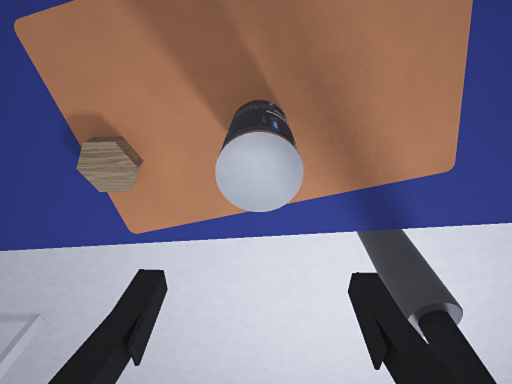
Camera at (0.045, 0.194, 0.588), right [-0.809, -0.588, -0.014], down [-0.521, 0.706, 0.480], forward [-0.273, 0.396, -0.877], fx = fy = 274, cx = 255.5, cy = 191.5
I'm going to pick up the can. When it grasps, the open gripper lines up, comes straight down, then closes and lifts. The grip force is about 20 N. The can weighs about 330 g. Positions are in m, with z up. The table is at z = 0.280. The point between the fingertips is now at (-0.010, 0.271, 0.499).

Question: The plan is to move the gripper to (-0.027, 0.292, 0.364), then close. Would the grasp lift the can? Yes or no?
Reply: No

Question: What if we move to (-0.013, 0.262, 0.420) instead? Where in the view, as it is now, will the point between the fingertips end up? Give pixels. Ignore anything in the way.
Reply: (269, 188)

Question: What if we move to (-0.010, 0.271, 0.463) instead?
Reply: (258, 232)
